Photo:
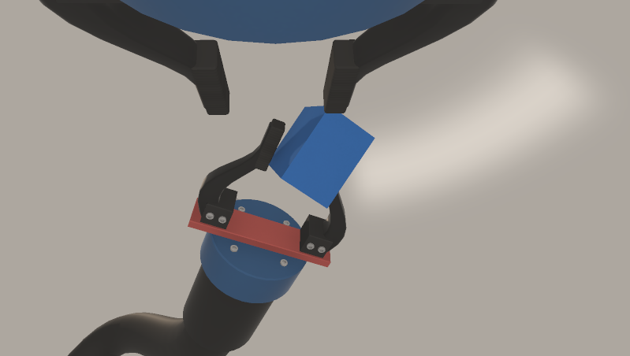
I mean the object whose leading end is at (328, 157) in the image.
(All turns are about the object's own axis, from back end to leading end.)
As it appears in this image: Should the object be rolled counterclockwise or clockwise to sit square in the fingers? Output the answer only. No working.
counterclockwise
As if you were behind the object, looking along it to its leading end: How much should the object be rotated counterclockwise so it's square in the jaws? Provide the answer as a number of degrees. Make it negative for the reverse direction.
-15
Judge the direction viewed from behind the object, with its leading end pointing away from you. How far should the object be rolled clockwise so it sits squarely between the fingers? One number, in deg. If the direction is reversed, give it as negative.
15
